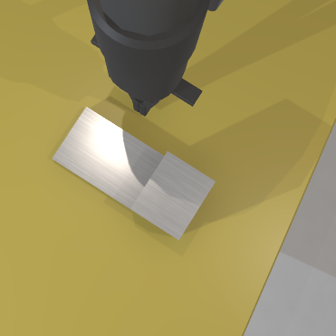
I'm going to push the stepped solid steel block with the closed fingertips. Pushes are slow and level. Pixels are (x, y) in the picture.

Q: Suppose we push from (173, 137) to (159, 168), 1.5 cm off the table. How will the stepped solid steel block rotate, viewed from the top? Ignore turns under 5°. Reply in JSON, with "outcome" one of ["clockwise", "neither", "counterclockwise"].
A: {"outcome": "neither"}
